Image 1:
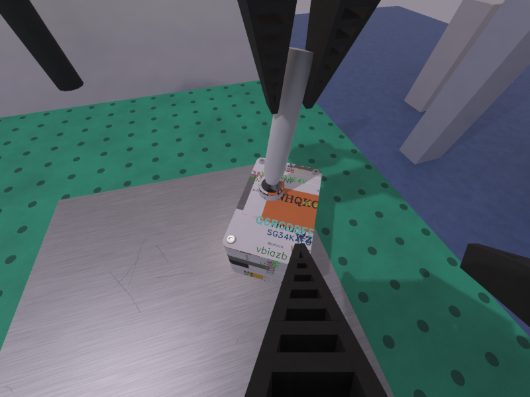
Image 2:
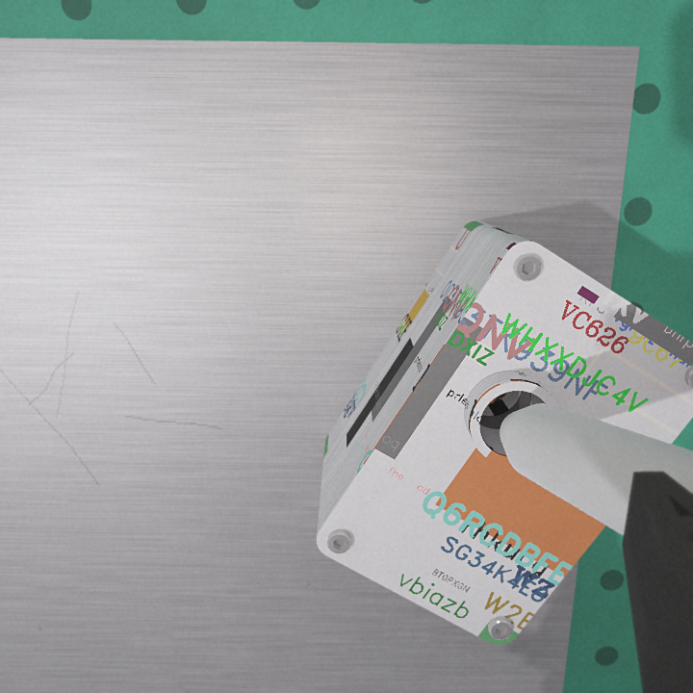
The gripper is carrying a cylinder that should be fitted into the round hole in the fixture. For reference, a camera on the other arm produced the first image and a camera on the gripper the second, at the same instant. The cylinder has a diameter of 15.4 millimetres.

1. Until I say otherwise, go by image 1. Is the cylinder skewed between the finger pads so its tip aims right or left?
Left

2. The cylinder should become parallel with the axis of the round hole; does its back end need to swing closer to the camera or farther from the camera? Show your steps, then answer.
Tip at (271, 181)
50 mm back along its center line: (286, 114)
If it were straight, that would be at (275, 123)
The difference has a component of 12.2 px farther from the camera
At about 0.99 px/mm, that's 12.2 / 0.99 = 12.3 mm
Its back end leans asin(12.3 / 50) = 14° that way, so its tip points closer to the camera
Final answer: Closer

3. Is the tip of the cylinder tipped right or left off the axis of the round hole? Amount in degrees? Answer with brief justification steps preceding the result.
Tip at (271, 181)
50 mm back along its center line: (286, 114)
If it were straight, that would be at (275, 123)
The difference has a component of 9.8 px right
At about 1.72 px/mm, that's 9.8 / 1.72 = 5.7 mm
Its back end leans asin(5.7 / 50) = 7° that way, so its tip points left
Final answer: Left, 7°
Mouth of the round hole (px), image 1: (271, 184)
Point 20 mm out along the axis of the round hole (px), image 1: (272, 166)
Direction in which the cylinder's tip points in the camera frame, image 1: [-0.14, 0.76, 0.64]
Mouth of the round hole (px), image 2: (515, 424)
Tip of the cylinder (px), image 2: (519, 431)
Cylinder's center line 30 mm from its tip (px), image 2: (601, 469)
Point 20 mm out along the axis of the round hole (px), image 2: (542, 465)
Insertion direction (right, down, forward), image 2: [0.00, -0.25, 0.97]
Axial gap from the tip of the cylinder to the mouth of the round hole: 3.7 mm
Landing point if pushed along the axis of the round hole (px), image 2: (515, 424)
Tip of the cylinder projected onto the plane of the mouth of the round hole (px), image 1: (271, 184)
